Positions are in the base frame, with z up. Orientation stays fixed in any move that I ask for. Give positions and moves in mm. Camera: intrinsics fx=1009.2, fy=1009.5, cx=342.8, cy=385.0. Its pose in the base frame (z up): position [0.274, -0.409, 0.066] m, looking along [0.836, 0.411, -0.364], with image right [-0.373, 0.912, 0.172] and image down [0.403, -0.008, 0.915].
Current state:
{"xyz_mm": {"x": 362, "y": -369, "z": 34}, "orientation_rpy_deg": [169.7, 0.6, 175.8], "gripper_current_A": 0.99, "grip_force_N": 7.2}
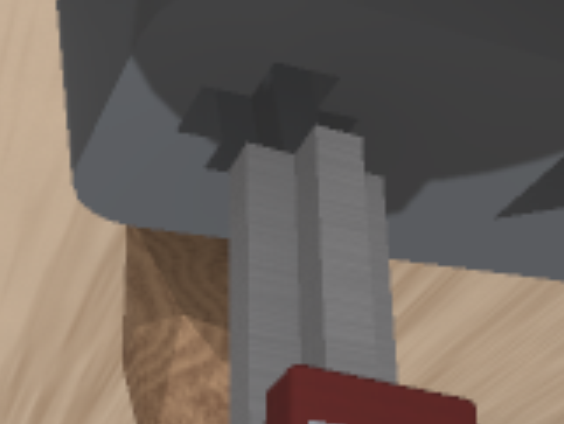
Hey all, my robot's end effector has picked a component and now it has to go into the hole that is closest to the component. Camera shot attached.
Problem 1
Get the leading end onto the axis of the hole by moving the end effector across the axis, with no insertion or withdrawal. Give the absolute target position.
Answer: {"x": 359, "y": -374, "z": 34}
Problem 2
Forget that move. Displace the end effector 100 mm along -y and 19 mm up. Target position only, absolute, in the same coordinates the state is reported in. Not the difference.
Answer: {"x": 362, "y": -469, "z": 53}
